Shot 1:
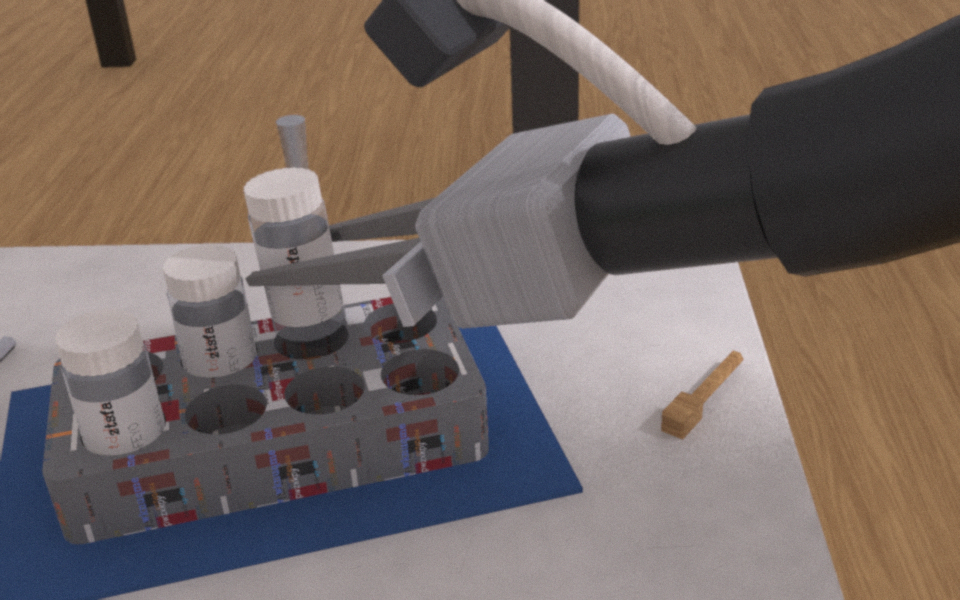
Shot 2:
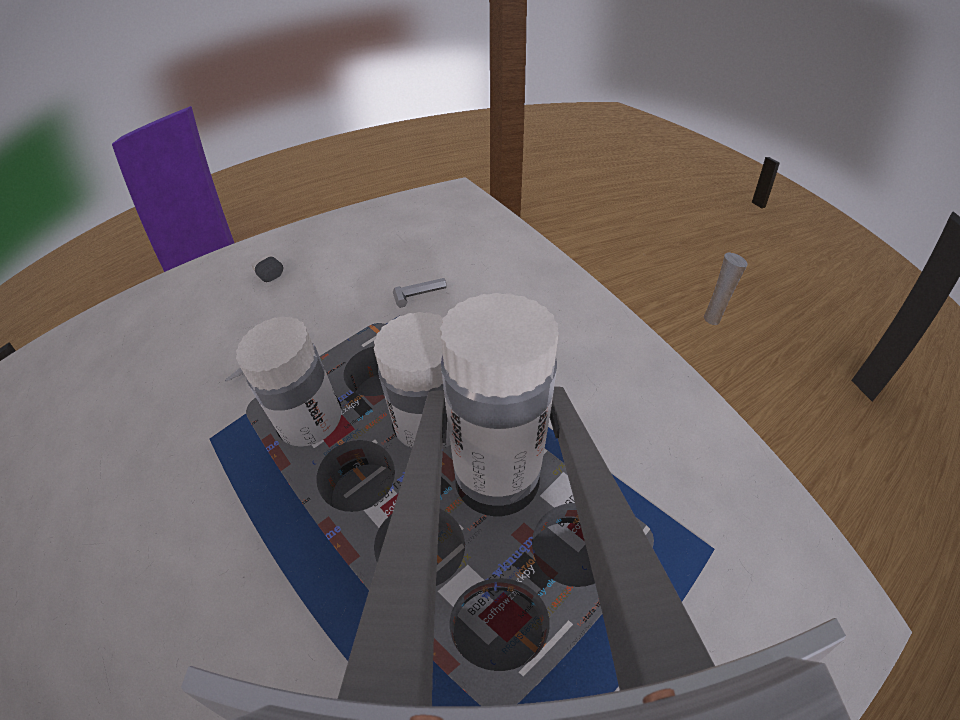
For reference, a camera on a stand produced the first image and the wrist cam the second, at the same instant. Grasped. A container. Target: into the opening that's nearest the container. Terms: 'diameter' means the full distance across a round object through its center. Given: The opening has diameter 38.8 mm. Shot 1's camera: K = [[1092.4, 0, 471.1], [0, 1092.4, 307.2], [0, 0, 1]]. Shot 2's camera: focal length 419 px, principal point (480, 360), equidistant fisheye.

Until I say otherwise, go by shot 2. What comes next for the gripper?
Swing the container's upper end 3.5 deg to the near side, pivoting on its leading end. Shift the container 1.2 mm to the far side. Then guide it straight in.
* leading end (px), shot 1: (310, 324)
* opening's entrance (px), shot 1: (311, 338)
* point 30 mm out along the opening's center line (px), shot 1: (303, 288)
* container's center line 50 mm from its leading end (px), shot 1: (292, 237)
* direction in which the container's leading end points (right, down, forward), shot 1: [0.11, 0.85, 0.51]
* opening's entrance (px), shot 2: (497, 477)
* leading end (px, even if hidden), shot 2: (497, 470)
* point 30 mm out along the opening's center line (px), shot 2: (498, 442)
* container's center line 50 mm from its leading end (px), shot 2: (498, 392)
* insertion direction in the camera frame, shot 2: [0.01, 0.69, 0.73]
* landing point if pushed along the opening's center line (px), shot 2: (496, 479)
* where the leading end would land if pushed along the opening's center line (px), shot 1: (312, 339)

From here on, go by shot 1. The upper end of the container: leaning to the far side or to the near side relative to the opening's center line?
far side

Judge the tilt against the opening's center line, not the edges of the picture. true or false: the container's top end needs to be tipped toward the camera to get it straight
true
